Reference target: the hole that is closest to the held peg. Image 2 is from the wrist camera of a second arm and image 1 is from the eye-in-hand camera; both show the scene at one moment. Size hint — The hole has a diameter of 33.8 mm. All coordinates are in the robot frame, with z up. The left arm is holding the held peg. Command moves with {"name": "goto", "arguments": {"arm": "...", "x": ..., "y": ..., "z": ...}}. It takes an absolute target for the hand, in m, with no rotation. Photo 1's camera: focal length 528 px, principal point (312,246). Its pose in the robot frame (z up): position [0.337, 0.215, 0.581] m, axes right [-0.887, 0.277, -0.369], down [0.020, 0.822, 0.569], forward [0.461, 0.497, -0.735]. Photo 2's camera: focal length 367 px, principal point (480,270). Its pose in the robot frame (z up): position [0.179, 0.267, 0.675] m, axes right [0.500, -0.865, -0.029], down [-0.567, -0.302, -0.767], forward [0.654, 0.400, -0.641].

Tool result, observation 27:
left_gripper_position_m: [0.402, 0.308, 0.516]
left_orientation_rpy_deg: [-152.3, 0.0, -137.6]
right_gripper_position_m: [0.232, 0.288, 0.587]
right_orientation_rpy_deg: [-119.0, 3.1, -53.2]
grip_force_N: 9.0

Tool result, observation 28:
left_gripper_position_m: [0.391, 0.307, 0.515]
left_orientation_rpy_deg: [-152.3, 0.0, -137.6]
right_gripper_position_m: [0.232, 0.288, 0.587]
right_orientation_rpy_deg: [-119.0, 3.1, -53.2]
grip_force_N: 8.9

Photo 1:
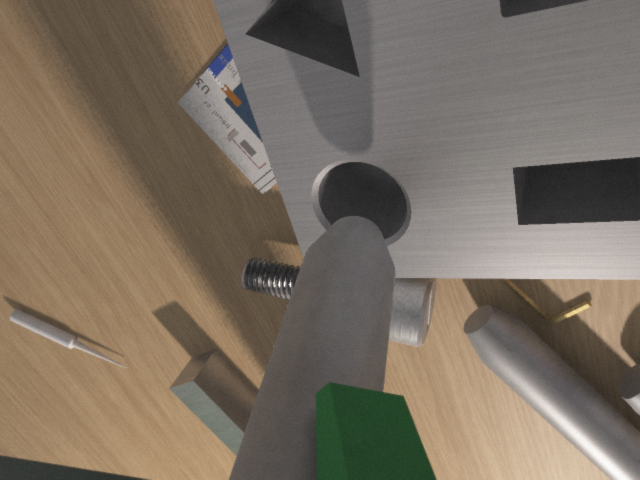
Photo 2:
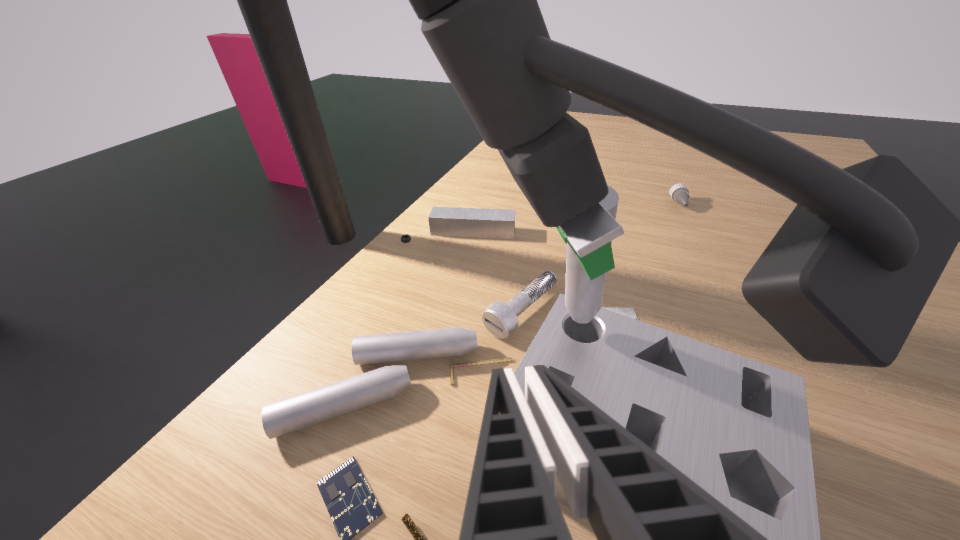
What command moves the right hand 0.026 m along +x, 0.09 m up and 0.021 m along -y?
{"name": "goto", "arguments": {"arm": "right", "x": 0.258, "y": 0.267, "z": 0.677}}

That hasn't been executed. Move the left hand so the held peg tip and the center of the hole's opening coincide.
{"name": "goto", "arguments": {"arm": "left", "x": 0.394, "y": 0.304, "z": 0.498}}
